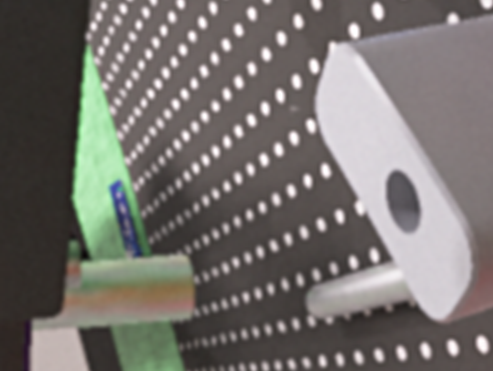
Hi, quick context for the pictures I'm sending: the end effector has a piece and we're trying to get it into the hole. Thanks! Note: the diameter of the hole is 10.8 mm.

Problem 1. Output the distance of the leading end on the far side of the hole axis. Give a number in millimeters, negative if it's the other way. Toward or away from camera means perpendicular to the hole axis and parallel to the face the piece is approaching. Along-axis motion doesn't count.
8.6

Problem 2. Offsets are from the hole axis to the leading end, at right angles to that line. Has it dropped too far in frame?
Yes

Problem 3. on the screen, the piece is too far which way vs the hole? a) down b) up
a

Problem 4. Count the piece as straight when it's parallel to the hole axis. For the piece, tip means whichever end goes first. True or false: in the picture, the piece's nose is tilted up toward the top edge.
False

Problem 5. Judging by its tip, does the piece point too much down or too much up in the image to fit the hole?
down

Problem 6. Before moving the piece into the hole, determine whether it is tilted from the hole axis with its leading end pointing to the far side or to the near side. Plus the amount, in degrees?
3° to the near side

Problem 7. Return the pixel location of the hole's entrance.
(402,202)

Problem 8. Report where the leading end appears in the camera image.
(186,286)

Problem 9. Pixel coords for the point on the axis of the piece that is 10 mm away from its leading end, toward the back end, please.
(124,291)

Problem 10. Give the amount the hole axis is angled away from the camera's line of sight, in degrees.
59

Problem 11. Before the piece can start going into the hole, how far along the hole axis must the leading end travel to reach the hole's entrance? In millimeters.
36.9 mm

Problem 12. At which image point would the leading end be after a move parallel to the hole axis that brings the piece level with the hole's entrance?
(384,230)

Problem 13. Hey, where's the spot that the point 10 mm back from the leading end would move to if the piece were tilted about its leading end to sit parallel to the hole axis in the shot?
(127,303)
